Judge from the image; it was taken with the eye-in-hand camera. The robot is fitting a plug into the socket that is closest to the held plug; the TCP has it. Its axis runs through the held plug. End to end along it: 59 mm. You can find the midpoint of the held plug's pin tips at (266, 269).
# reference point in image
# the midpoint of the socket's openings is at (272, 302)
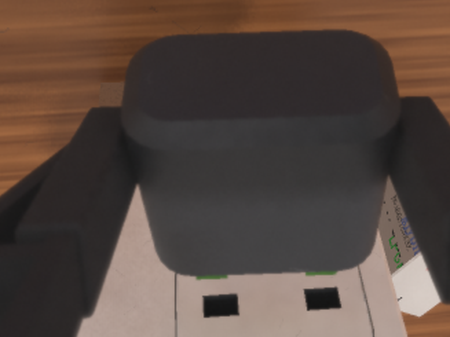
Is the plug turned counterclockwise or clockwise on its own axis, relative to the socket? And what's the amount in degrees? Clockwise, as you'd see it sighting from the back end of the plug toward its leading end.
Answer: clockwise, 4.2°
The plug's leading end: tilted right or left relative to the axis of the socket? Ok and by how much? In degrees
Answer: right, 3.3°
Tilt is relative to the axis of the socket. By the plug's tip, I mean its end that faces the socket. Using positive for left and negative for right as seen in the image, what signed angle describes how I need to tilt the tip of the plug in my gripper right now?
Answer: 3.3°
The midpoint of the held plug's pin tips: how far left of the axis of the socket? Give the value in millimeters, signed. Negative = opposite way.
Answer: 2
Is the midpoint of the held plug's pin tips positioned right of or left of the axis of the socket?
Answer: left
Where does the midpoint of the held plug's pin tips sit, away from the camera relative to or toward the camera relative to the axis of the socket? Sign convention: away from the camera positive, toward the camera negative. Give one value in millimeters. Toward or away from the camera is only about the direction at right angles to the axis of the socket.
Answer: 0
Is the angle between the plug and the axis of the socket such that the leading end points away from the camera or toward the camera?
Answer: away
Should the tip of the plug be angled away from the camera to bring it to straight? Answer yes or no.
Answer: no
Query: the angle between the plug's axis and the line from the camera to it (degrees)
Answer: 27.2°
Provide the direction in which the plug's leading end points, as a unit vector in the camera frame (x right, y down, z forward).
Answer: [0.02, 0.67, 0.74]
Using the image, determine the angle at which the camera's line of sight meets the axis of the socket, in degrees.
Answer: 31.6°
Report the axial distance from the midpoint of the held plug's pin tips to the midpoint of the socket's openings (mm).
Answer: 12 mm
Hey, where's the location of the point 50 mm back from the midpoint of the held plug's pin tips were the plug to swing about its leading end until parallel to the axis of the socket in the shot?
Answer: (282, 87)
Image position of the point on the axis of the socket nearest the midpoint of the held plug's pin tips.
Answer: (275, 271)
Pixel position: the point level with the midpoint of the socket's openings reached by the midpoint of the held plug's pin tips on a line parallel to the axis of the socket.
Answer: (263, 300)
